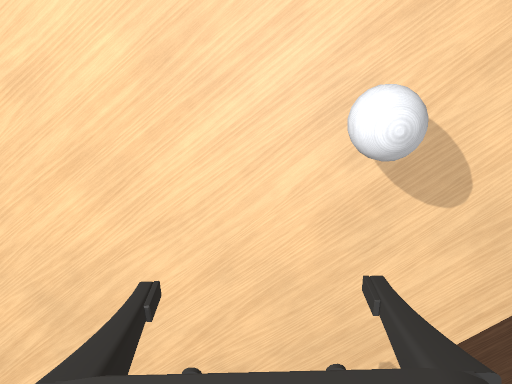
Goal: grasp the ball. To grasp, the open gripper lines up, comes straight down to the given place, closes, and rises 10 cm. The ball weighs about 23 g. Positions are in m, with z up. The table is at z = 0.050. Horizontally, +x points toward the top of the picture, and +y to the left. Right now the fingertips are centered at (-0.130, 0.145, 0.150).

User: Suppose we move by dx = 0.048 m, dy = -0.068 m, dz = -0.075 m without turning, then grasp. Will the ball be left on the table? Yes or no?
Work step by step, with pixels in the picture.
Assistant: Open fingertips: (310, 127) and (459, 122)
Their height above the table: 0.025 m
Way in: clear.
The fingers overlap it by 0.017 m from their tips.
Width at the pads: 0.039 m
Once gripped, the pads press on it about 10° from head-on.
Weight: about 23 g
Center of mass: (386, 123), 0.000 m horizontally from the middle of where it's gripped
The pads can hold that.
Answer: No
